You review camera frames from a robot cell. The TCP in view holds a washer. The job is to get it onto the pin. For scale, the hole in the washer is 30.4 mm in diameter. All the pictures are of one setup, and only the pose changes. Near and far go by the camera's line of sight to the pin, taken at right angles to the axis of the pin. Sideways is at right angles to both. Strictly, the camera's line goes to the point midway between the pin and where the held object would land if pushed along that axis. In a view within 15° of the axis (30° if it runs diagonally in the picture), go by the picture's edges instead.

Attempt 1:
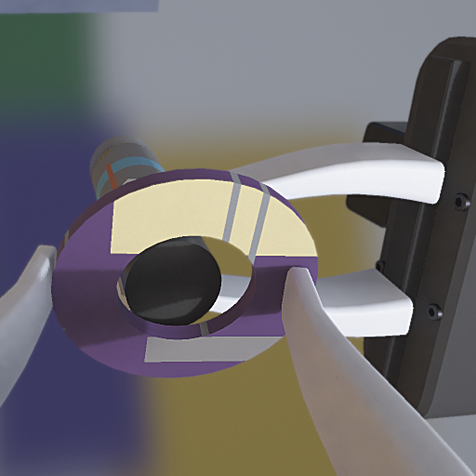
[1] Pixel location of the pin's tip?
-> x=174, y=286

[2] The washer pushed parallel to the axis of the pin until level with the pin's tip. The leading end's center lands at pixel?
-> x=176, y=262

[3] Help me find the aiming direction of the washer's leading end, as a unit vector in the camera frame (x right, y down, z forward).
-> [-0.10, -0.54, 0.83]

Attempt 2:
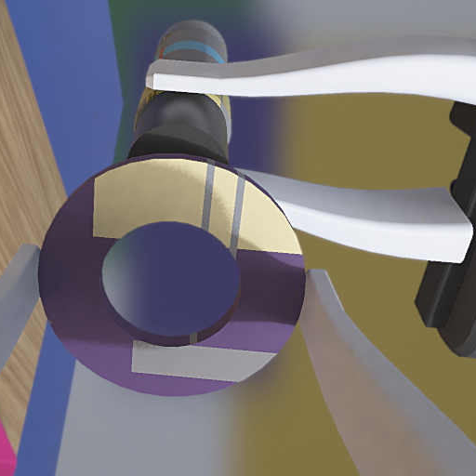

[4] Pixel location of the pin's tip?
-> x=176, y=171

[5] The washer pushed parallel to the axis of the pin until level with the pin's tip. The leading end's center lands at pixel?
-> x=174, y=242

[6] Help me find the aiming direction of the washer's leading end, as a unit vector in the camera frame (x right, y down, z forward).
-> [0.06, -0.32, 0.95]

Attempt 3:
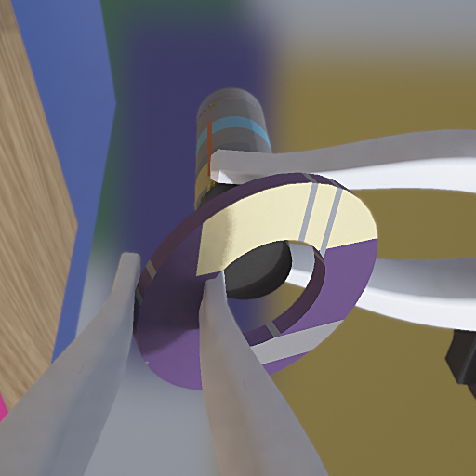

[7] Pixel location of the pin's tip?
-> x=244, y=263

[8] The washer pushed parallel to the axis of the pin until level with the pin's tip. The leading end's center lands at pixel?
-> x=249, y=242

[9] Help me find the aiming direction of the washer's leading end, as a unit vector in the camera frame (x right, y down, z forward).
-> [-0.35, -0.52, 0.78]

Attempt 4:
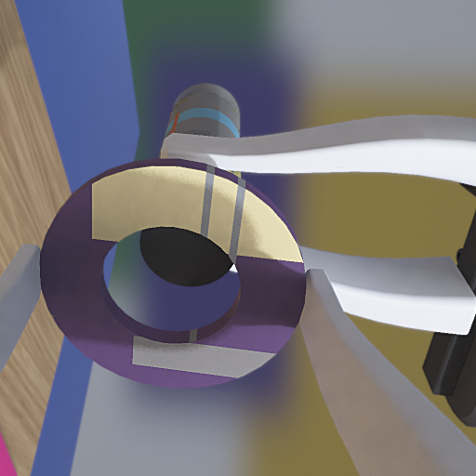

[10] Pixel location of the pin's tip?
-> x=188, y=246

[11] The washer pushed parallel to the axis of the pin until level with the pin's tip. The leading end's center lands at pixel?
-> x=175, y=249

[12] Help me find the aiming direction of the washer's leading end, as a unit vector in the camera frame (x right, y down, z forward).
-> [0.12, -0.43, 0.90]

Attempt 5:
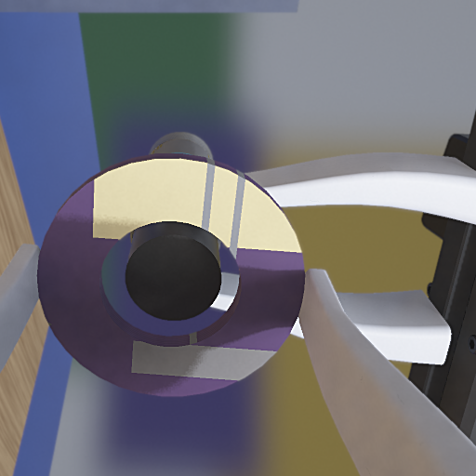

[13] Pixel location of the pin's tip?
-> x=173, y=279

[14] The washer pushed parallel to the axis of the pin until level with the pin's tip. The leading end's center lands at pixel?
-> x=171, y=256

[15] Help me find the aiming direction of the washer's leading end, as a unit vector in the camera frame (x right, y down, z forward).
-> [0.03, -0.32, 0.95]

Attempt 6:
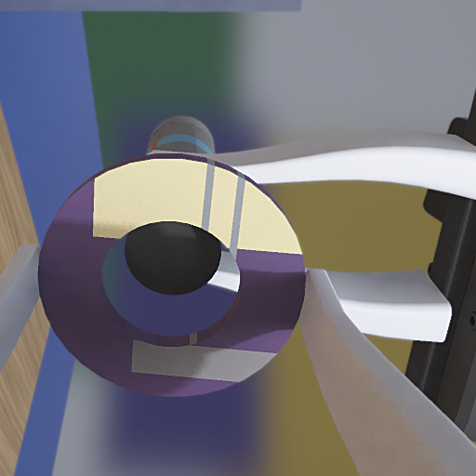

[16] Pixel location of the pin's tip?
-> x=172, y=252

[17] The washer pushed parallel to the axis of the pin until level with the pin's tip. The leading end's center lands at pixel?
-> x=172, y=252

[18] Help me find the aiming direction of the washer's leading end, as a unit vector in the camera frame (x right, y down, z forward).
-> [0.06, -0.32, 0.95]

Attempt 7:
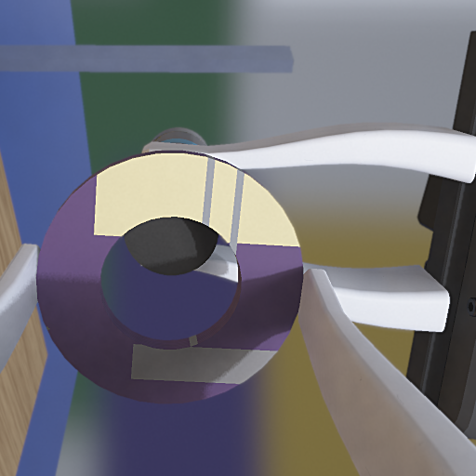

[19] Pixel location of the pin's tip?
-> x=170, y=230

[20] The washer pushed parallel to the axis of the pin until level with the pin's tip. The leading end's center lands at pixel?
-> x=171, y=254

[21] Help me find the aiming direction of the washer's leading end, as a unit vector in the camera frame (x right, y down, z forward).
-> [-0.03, -0.22, 0.98]

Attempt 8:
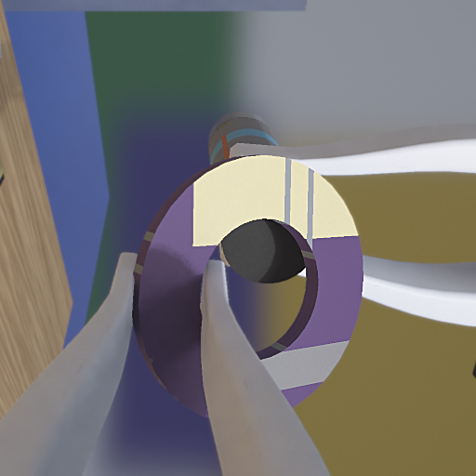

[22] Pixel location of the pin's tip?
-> x=269, y=241

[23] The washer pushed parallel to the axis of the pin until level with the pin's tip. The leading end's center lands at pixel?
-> x=244, y=249

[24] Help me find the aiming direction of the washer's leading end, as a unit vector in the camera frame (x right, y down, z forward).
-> [-0.42, -0.04, 0.91]
